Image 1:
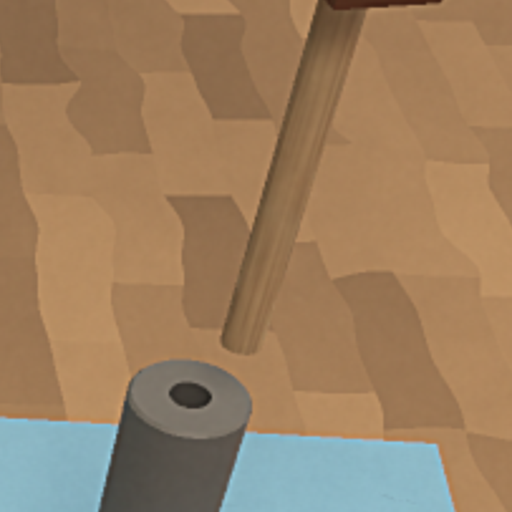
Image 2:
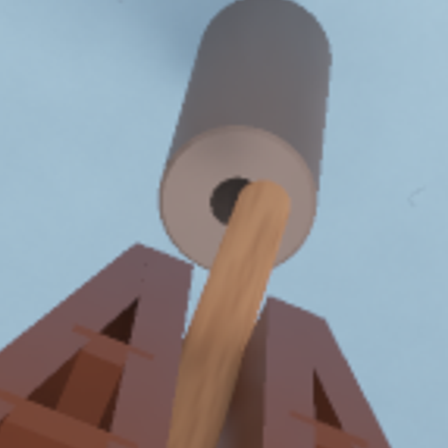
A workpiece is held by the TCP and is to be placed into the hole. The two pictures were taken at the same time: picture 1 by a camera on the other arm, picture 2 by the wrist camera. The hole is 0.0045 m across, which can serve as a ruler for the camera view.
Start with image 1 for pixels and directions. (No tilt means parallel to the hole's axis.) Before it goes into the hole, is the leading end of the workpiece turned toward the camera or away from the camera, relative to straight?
toward
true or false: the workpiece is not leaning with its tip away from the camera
true
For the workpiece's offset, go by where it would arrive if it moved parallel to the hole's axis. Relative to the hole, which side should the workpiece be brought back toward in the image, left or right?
Left
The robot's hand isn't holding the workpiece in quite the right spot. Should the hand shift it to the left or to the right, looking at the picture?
It should shift it to the left.
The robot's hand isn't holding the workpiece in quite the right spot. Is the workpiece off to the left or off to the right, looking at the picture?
It's off to the right.
